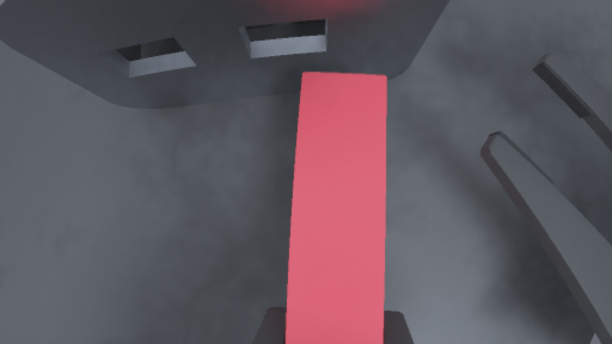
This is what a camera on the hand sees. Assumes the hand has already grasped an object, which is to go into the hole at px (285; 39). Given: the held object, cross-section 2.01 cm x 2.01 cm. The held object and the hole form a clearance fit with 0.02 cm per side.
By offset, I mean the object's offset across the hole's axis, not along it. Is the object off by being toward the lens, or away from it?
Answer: Away from the lens, 8.7 mm.
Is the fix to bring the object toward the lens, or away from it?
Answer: Toward the lens, 8.7 mm.
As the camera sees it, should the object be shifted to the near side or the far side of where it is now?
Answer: the near side
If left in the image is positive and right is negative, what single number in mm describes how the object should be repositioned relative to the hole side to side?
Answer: +13.6 mm
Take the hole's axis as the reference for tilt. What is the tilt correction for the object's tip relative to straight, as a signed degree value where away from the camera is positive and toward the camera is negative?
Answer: -13°
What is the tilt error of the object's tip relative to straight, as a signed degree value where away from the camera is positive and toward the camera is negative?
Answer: +13°
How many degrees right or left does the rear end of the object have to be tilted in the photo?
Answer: 7° right.
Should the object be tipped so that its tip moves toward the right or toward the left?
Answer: Its tip should move toward the left.
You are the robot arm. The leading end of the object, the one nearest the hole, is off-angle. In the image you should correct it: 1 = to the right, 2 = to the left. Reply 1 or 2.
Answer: 2
